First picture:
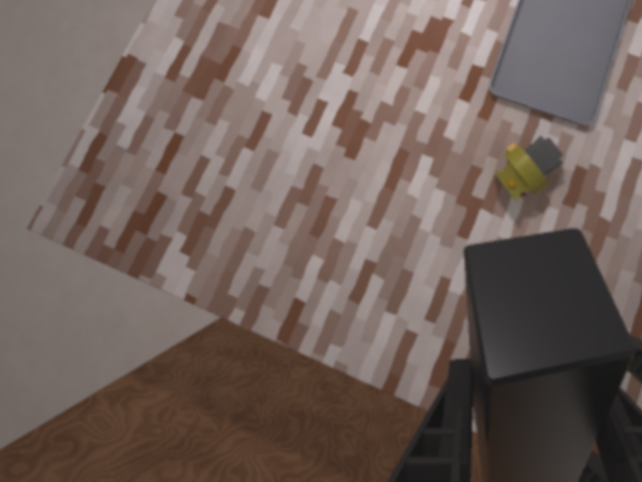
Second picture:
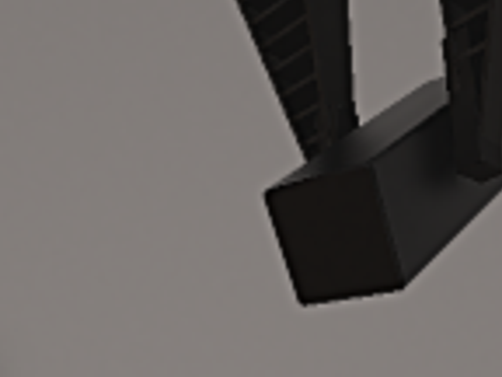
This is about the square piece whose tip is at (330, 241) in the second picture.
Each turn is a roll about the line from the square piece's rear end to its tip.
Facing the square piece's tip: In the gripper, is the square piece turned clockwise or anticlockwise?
clockwise
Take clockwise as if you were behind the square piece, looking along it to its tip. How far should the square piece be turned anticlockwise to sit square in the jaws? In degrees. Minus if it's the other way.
-10
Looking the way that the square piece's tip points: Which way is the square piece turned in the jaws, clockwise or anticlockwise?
anticlockwise
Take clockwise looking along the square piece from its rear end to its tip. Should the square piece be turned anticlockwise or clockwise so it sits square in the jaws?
clockwise
